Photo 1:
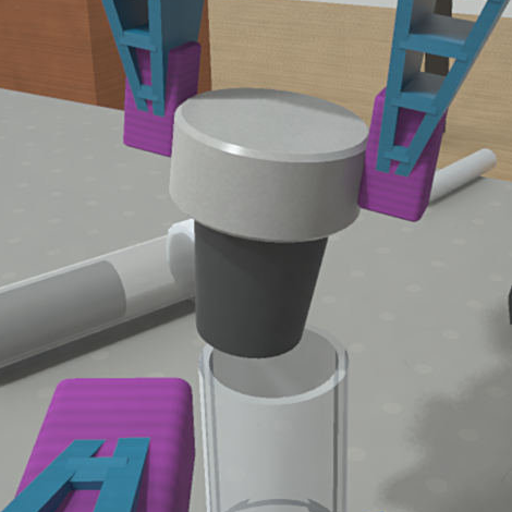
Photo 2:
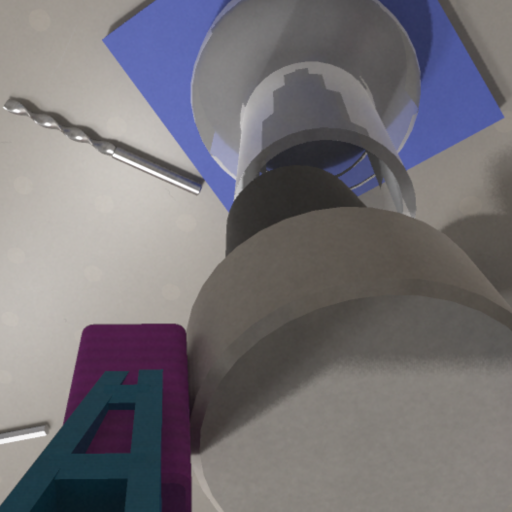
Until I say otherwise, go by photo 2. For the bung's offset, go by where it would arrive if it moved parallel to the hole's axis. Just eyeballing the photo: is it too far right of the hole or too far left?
It's too far left.
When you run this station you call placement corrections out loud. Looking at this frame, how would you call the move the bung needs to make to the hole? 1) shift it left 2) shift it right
2
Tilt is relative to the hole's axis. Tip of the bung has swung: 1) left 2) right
1
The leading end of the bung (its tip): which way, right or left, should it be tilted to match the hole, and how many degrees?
Right, 8°
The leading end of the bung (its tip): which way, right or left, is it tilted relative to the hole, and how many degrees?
Left, 8°
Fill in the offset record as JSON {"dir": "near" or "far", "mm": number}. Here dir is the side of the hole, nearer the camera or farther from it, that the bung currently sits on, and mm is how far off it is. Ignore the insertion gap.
{"dir": "near", "mm": 1.1}
